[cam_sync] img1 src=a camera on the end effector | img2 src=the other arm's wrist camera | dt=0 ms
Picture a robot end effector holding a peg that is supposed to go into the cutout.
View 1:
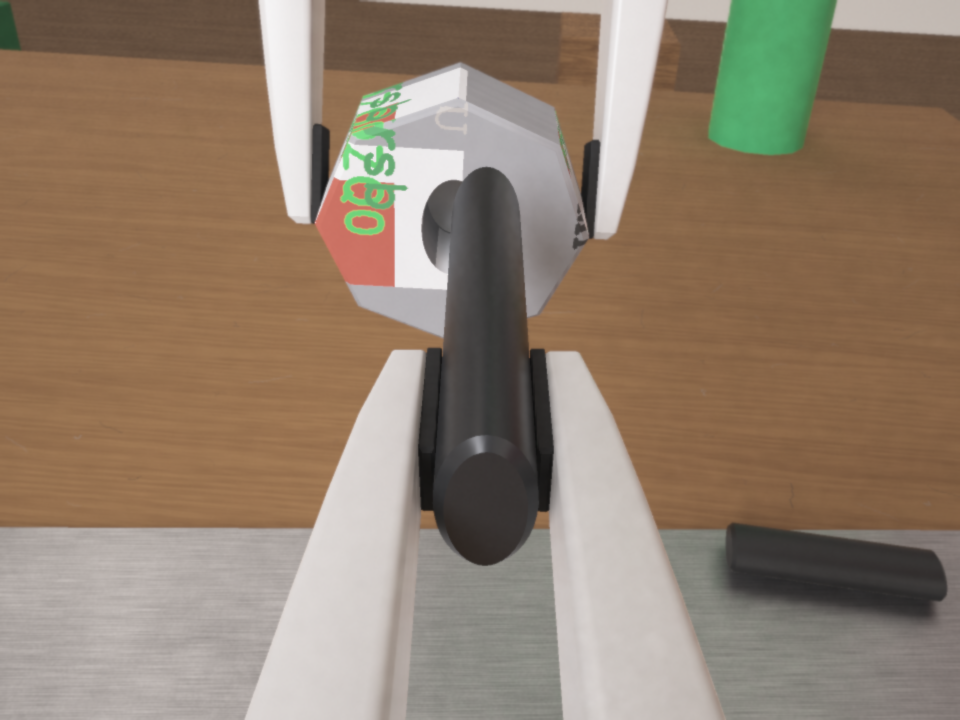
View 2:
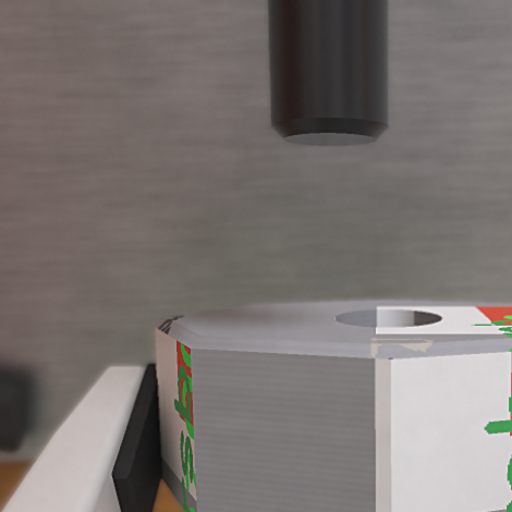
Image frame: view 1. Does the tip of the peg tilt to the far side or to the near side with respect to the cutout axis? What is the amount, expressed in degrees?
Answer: 1° to the far side
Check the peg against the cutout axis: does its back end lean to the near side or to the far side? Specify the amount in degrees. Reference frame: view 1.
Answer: 1° to the near side
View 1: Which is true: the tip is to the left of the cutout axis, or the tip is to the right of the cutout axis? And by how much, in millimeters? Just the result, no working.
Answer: 5.8 mm right
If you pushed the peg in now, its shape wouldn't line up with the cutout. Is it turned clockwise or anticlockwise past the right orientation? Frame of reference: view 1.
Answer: It's turned anticlockwise past it.
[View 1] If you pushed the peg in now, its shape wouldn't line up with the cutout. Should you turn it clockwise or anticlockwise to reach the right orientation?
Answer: Turn it clockwise.
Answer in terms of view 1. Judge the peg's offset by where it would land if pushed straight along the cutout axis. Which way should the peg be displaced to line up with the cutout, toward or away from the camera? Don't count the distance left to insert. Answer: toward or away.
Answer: away
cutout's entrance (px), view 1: (452, 228)
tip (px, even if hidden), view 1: (485, 219)
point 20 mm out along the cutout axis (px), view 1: (449, 286)
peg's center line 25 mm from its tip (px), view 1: (485, 303)
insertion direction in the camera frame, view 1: [0.00, -0.61, 0.79]
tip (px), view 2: (330, 140)
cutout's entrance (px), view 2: (388, 317)
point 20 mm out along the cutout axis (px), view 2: (387, 133)
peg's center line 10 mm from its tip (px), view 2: (328, 30)
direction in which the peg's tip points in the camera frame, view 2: [0.00, 0.98, 0.18]
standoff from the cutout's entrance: 18.2 mm
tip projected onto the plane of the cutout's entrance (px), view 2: (332, 330)
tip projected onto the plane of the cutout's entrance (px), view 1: (486, 170)
